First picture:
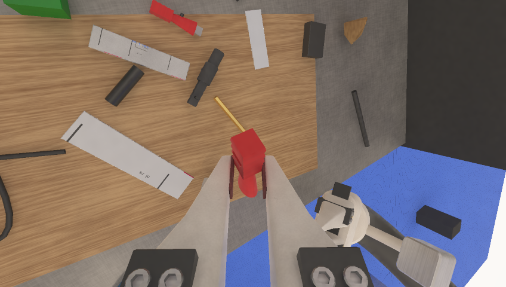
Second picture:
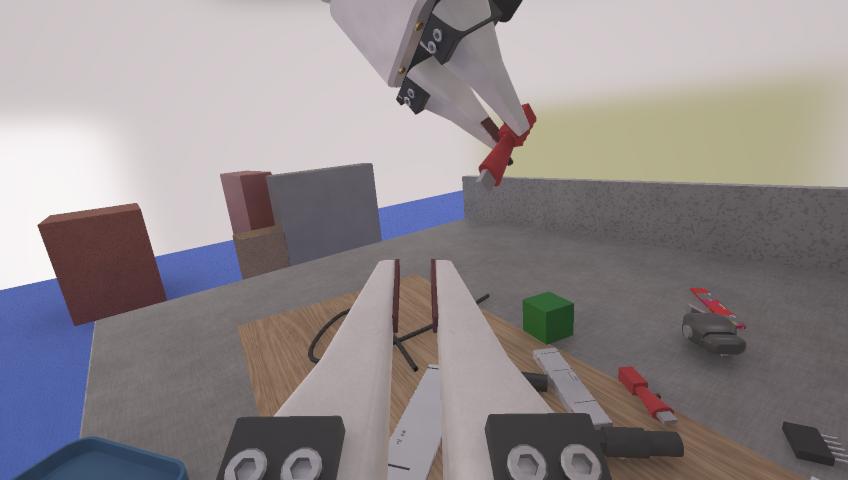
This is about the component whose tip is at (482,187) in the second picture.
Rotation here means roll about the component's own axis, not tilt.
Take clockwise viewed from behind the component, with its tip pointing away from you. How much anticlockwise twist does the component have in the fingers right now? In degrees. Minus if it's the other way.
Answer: +28
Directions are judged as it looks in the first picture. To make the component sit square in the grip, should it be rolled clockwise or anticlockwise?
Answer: Clockwise
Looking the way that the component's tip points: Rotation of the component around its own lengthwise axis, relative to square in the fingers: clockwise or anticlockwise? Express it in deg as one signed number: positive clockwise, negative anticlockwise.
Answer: -28
